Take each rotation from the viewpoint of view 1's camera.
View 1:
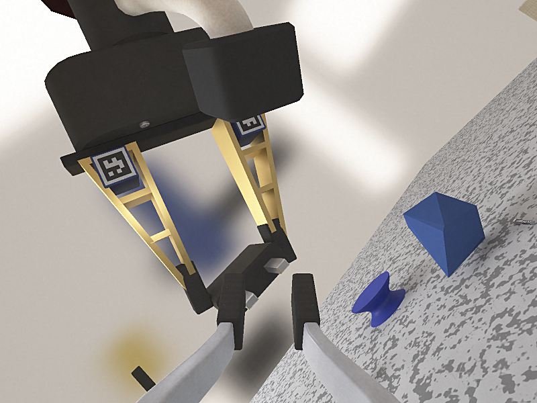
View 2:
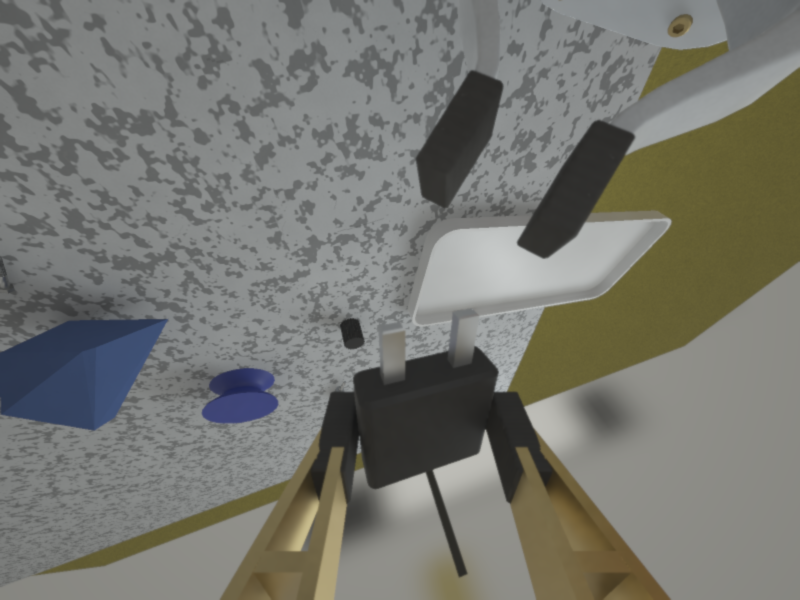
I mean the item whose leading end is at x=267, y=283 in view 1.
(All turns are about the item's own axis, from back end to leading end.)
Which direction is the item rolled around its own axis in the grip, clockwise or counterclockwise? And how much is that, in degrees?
counterclockwise, 18°
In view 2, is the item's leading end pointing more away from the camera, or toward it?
toward
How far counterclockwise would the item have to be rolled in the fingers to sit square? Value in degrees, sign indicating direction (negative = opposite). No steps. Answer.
-18
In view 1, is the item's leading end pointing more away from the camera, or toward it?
toward
